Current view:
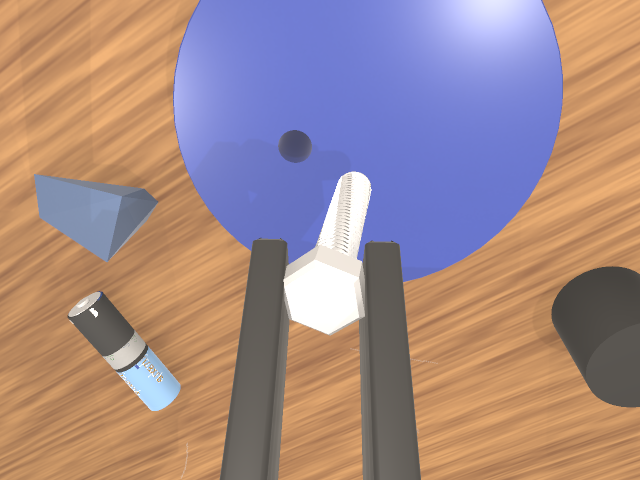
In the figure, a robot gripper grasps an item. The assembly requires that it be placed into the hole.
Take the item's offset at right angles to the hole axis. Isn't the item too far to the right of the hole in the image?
Yes
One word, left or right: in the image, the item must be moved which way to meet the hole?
left
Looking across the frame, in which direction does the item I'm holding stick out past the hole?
To the right.
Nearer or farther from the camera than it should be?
farther
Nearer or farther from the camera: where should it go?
nearer
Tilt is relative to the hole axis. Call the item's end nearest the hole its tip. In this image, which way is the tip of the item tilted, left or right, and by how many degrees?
Right, 7 degrees
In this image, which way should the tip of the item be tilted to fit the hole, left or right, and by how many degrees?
Left, 7 degrees
